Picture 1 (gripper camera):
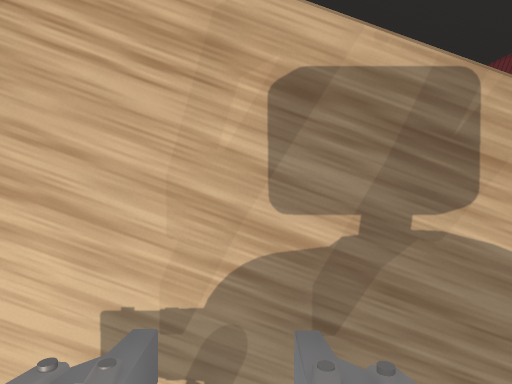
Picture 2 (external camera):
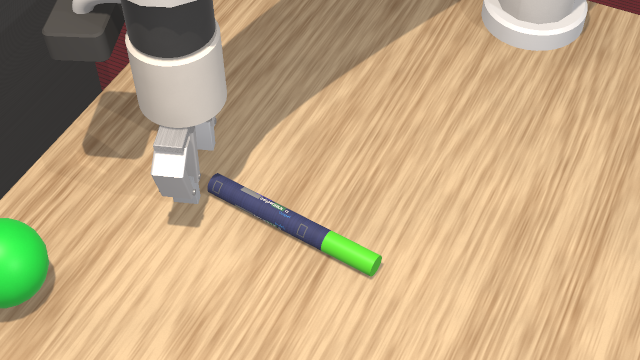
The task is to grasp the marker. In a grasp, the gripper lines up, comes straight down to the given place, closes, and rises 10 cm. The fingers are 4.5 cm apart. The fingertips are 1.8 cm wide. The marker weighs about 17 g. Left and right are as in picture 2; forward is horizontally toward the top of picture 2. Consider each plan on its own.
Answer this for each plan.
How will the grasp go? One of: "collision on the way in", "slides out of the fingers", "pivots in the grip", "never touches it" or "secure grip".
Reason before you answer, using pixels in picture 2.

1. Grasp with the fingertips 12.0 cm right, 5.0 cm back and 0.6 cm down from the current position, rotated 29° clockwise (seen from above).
Open fingertips: (338, 248) and (374, 208)
Their height above the table: 0.3 cm
Way in: a finger hits the marker at (348, 245).
Answer: collision on the way in

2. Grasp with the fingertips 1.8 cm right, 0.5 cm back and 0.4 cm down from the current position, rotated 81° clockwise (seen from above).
Open fingertips: (188, 180) and (248, 178)
Their height above the table: 0.5 cm
Way in: clear.
The fingers overlap it by 1.1 cm from their tips.
They meet a corner or a slope.
That's too steep for friction to hold.
Answer: slides out of the fingers

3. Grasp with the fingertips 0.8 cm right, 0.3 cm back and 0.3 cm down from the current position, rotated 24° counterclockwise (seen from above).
Open fingertips: (199, 155) and (211, 199)
Their height above the table: 0.6 cm
Way in: a finger hits the marker at (222, 190).
Answer: collision on the way in

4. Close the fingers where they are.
Open fingertips: (188, 194) and (201, 149)
Their height above the table: 0.9 cm
Way in: clear.
Between the pads: nothing. They close 0.4 cm to the side of it.
Answer: never touches it

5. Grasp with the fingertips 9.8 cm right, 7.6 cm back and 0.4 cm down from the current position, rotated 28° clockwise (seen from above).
Open fingertips: (306, 277) and (344, 235)
Their height above the table: 0.5 cm
Way in: clear.
The fingers overlap it by 1.1 cm from their tips.
Width at the pads: 1.5 cm
Once gripped, the pads press on it head-on.
Weight: about 17 g
Center of mass: (292, 223), 3.3 cm horizontally from the middle of where it's gripped
The pads can hold that.
Answer: secure grip
